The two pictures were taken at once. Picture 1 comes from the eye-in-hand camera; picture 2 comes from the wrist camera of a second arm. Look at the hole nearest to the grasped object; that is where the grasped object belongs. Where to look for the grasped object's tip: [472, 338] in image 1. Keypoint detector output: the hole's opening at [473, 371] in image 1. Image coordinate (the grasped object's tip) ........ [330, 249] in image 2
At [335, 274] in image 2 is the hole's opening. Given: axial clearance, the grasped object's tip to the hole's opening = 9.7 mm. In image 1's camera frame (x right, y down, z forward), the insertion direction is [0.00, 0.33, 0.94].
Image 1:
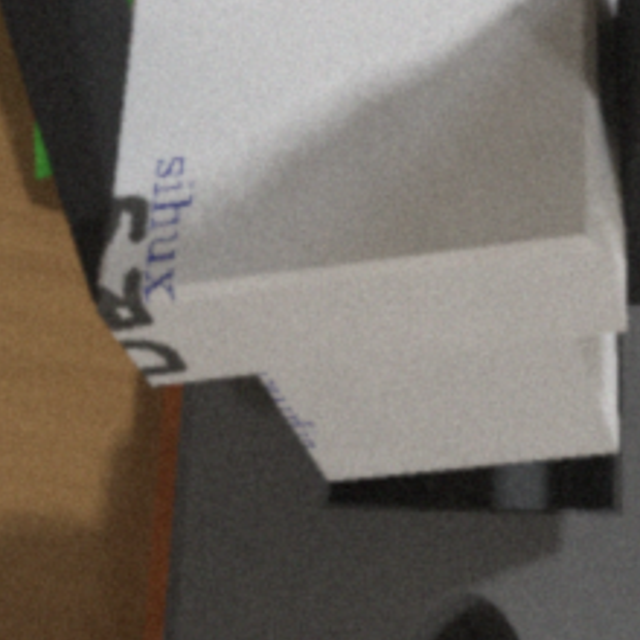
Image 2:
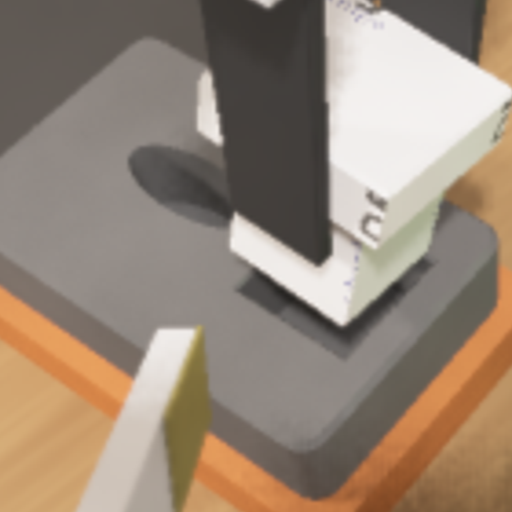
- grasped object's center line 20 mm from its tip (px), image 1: [428, 241]
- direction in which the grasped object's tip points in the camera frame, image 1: [0.24, 0.44, 0.87]
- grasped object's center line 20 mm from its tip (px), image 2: [343, 186]
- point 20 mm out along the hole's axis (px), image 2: [325, 221]
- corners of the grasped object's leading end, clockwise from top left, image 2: [230, 247], [319, 178], [427, 250], [343, 326]
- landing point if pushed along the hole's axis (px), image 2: [335, 273]
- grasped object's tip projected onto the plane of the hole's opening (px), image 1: [472, 372]
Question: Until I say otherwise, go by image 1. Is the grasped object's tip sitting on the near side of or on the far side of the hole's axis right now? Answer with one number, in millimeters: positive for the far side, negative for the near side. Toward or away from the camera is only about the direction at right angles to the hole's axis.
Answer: 0.0
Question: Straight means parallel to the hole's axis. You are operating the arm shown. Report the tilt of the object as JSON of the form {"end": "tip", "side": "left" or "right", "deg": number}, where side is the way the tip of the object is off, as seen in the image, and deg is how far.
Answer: {"end": "tip", "side": "right", "deg": 14}
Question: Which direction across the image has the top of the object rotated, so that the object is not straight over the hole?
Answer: Left
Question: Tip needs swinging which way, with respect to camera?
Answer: Away from the camera.
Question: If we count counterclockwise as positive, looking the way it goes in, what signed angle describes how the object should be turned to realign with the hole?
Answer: -2°
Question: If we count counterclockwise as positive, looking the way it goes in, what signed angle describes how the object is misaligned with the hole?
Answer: 2°
